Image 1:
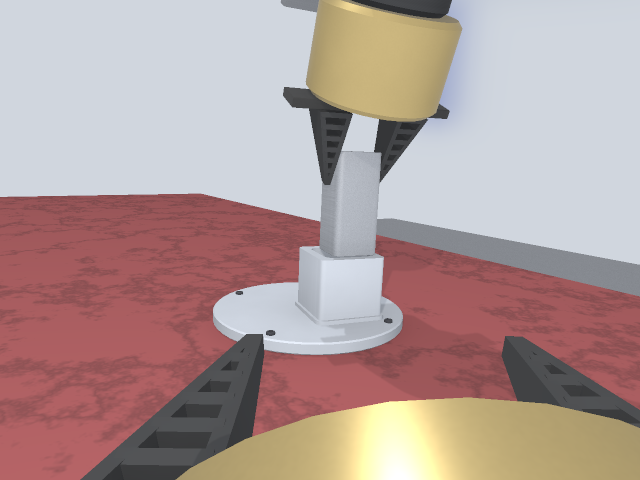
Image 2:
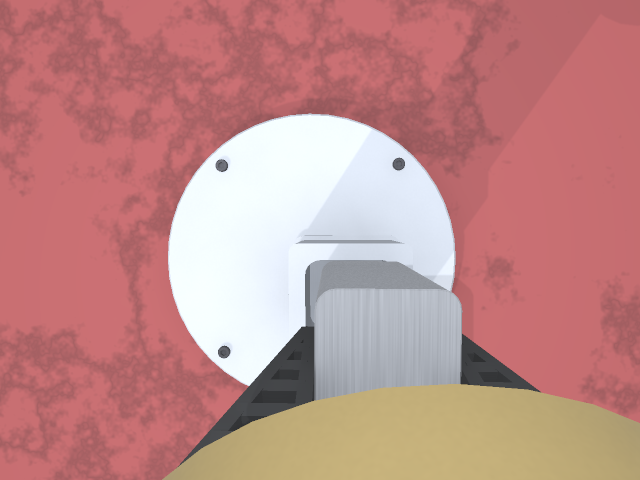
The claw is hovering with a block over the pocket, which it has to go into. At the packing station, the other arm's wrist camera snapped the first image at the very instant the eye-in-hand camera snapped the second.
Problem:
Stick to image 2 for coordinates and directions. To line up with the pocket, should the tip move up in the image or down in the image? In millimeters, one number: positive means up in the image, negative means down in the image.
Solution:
-0.7

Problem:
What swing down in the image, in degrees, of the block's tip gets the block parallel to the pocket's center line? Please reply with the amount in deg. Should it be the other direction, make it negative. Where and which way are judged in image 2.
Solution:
0.4

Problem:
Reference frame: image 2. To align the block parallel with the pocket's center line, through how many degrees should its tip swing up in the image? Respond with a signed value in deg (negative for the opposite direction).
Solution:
-0.4

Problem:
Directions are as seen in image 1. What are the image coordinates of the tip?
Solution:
(346, 251)

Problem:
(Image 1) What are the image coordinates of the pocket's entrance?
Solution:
(340, 252)

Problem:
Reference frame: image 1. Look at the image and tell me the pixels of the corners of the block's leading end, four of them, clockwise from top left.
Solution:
(317, 247), (357, 246), (377, 255), (334, 257)

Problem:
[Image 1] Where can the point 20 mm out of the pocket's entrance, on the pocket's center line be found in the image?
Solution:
(341, 223)

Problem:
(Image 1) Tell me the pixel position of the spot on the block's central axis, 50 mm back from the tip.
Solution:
(350, 180)

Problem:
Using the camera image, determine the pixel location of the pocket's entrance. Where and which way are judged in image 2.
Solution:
(350, 305)

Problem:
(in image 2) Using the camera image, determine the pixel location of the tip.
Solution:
(364, 303)

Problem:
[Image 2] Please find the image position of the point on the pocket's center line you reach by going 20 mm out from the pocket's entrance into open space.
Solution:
(353, 316)

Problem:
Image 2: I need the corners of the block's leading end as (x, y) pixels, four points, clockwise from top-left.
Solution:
(321, 260), (407, 261), (406, 346), (321, 345)

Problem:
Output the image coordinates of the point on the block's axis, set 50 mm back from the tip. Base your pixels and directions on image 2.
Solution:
(378, 338)

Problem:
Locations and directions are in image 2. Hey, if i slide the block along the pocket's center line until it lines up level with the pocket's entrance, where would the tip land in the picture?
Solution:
(363, 303)

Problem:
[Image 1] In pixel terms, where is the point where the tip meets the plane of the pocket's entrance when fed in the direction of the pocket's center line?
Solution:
(346, 251)
